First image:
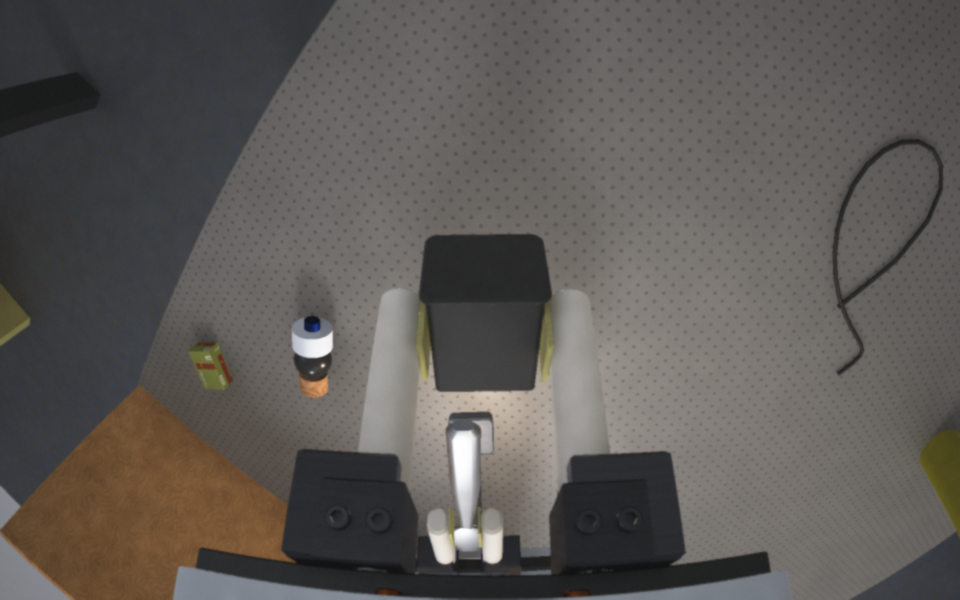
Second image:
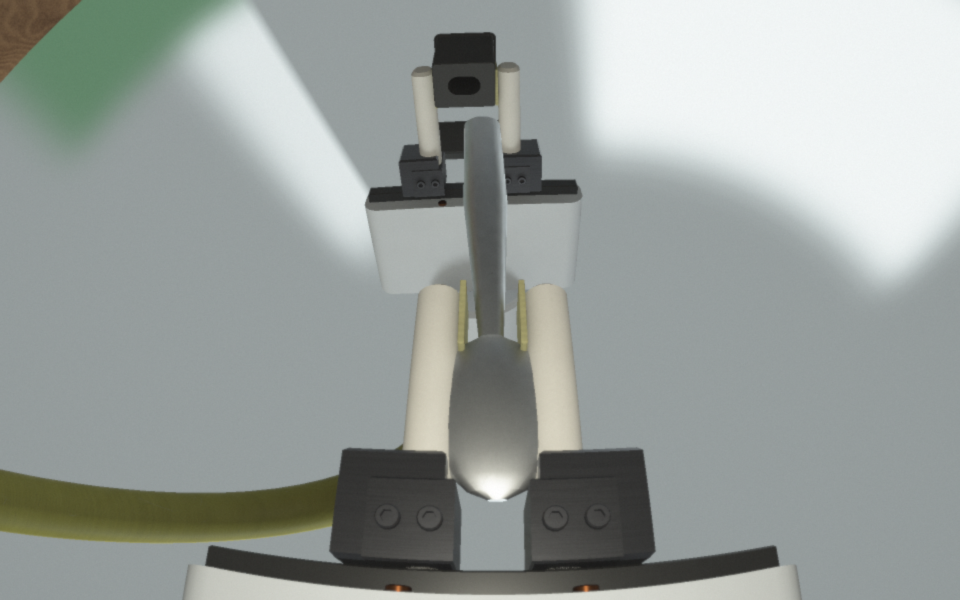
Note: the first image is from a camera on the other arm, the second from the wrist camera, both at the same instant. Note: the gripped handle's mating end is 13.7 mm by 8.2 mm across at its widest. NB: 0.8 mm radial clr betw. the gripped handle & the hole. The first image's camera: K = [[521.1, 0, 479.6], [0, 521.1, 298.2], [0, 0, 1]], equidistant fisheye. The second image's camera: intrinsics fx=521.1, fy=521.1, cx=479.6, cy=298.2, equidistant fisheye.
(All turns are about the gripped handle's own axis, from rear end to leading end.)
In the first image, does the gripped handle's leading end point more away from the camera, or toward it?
toward

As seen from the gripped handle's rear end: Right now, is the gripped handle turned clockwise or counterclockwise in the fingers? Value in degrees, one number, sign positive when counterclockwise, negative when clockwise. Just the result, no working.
0
